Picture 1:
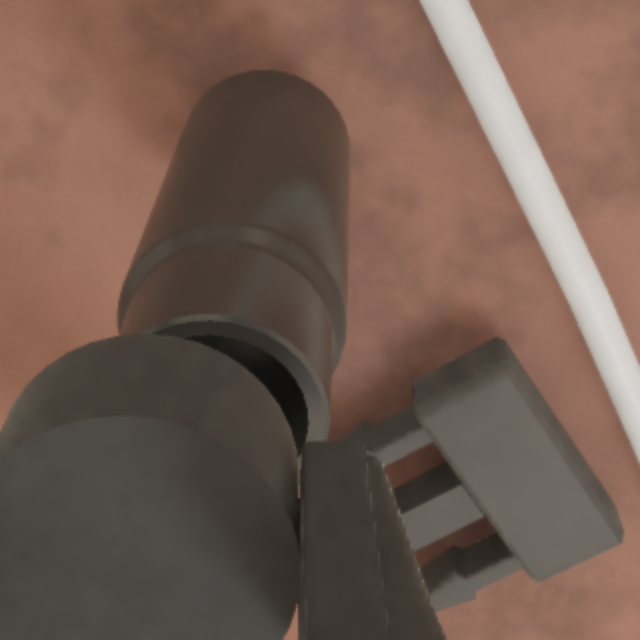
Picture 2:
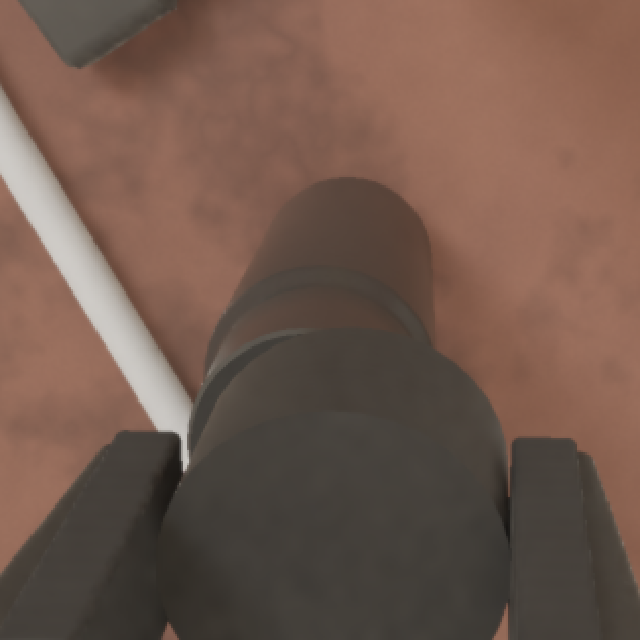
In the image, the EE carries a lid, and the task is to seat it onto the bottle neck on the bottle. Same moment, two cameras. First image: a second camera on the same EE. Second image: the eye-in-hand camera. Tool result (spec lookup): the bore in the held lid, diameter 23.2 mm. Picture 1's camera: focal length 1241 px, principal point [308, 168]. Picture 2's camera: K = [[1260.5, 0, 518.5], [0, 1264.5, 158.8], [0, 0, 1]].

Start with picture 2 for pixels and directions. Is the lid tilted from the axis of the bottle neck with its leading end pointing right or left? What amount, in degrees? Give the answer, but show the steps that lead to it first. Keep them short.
Leading end at [355, 468]
10 mm back along its center line: [343, 528]
If it were straight, that would be at [349, 516]
The difference has a component of 4.5 px left
At about 12.11 px/mm, that's 4.5 / 12.11 = 0.4 mm
Its back end leans asin(0.4 / 10) = 2° that way, so its leading end points right
Answer: Right, 2°
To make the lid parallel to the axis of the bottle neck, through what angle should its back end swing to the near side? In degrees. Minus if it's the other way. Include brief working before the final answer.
Leading end at [355, 468]
10 mm back along its center line: [343, 528]
If it were straight, that would be at [349, 516]
The difference has a component of 13.3 px to the far side
At about 11.44 px/mm, that's 13.3 / 11.44 = 1.2 mm
Its back end leans asin(1.2 / 10) = 7° that way, so its leading end points to the near side
Answer: 7
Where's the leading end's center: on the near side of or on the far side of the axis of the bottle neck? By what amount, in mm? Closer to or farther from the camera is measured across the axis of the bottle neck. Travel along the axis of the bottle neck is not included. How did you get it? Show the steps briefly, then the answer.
Picture 2: leading end at [355, 468], bottle neck at [306, 443]
Picture 1: leading end at [148, 472], bottle neck at [213, 419]
Let g be the gap along the axis, d the offset away from picture 2's camera, and s the offset to the right in picture 2
s ≈ 4.9 mm
In picture 2 it looks 1.3 mm out along the axis: 0.38 g + 0.92 d - 0.05 s = 1.3
In picture 1 it looks 5.7 mm out along the axis: 0.55 g - 0.83 d = 5.7
Solving: g = 7.9 mm, d = -1.6 mm
Answer: Near side, 1.6 mm
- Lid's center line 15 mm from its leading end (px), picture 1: [128, 565]
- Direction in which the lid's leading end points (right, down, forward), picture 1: [-0.02, -0.27, 0.96]
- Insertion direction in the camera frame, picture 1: [0.04, -0.37, 0.93]
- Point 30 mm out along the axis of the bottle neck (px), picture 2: [270, 600]
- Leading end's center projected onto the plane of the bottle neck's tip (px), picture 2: [359, 435]
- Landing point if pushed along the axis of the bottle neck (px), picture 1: [160, 424]
